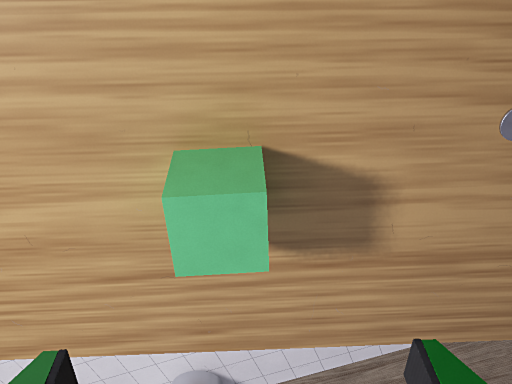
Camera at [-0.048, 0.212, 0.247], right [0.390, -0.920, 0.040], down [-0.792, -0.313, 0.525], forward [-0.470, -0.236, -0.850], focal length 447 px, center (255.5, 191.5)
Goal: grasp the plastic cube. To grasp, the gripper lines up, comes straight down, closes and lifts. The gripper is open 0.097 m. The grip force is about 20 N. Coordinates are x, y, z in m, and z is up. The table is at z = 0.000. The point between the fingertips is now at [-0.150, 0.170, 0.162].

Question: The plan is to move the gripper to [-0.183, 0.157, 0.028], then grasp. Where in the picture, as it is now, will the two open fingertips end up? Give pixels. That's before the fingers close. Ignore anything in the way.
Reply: [154, 209] and [319, 206]

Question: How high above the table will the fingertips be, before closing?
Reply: 0.028 m

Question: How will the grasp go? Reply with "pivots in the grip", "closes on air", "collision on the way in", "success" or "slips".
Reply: success

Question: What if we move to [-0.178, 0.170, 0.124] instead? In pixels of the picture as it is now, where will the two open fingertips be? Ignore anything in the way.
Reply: [89, 325] and [337, 318]

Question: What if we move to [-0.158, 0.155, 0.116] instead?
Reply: [143, 288] and [389, 282]

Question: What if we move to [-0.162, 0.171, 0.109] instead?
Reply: [104, 271] and [345, 265]
